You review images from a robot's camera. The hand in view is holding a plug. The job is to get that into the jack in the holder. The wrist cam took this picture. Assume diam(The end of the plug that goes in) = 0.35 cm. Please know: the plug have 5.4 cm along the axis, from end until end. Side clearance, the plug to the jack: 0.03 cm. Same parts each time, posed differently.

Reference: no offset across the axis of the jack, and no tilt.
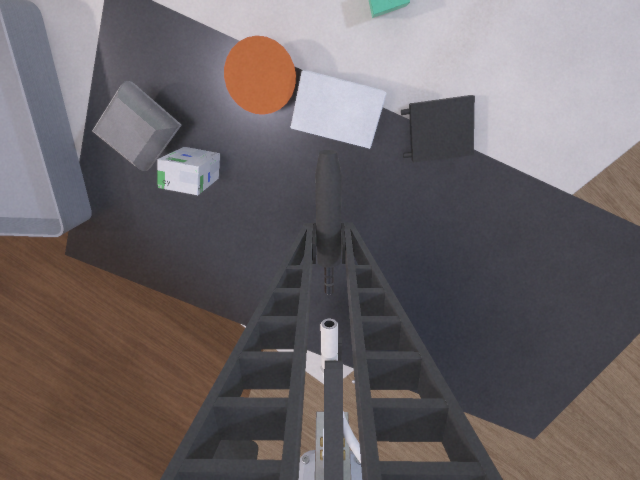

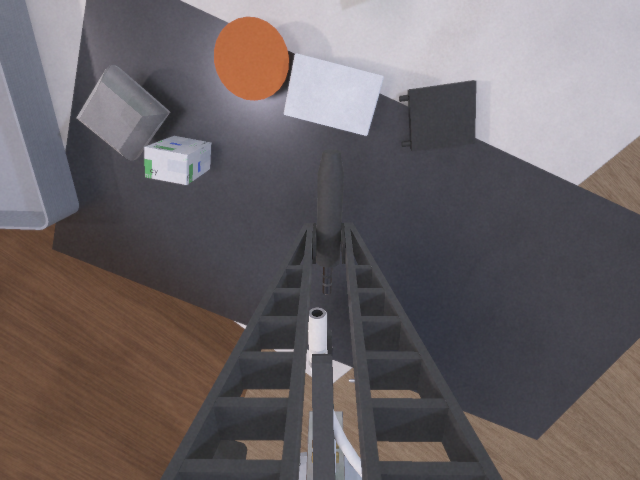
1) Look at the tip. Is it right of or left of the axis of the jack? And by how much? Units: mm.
3.7 mm right
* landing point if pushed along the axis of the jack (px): [326, 296]
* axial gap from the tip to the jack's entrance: 1.8 mm
